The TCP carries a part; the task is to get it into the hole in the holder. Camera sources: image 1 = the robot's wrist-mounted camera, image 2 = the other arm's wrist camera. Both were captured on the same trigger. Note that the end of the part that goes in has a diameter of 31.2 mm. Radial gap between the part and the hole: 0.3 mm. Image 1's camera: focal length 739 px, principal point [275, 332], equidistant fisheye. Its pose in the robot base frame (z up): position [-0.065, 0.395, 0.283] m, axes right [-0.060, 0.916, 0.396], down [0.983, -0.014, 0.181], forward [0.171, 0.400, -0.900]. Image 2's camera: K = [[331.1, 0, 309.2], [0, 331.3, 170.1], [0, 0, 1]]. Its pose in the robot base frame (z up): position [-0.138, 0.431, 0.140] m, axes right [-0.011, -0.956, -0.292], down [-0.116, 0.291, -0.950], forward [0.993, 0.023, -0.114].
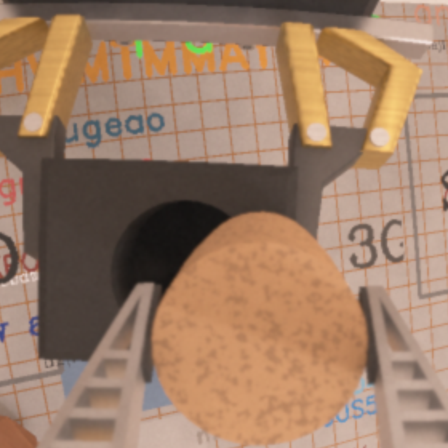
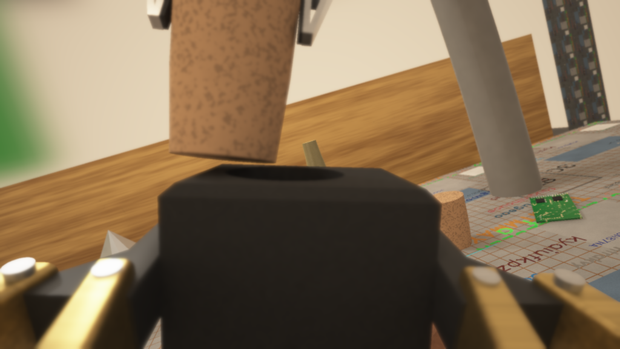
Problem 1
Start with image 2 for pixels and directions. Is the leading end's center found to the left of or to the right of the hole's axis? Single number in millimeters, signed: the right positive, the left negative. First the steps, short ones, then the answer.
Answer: Leading end at [224, 158], hole at [285, 172]
Gap along the axis ≈ 3.4 mm
Pushed straight in, it lands at [224, 170]
Its miss has a component of 60.9 px to the left
Scale that way ≈ 3.79 px/mm
Offset = 60.9 / 3.79 = 16.1 mm
So: -16.1
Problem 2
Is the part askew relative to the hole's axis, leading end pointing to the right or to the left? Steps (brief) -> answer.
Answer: Leading end at [224, 158]
30 mm back along its center line: [234, 46]
If it were straight, that would be at [224, 40]
The difference has a component of 9.0 px to the right
At about 3.93 px/mm, that's 9.0 / 3.93 = 2.3 mm
Its tail end leans asin(2.3 / 30) = 4° that way, so its leading end points to the left
So: left
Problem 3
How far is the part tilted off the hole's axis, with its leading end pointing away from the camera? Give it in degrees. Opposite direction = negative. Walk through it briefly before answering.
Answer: If it were straight, the part would be seen about 85° from end-on
It's seen about 93° from end-on
Its tail end leans 93 - 85 = 8° further from the camera, so its leading end points nearer to the camera
So: -8
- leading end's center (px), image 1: [260, 276]
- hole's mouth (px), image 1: [183, 273]
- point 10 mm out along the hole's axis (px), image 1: [181, 278]
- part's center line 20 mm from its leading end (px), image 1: [260, 303]
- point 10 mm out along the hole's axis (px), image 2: [286, 135]
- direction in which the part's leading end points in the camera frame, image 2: [-0.08, 1.00, -0.04]
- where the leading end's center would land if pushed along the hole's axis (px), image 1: [259, 274]
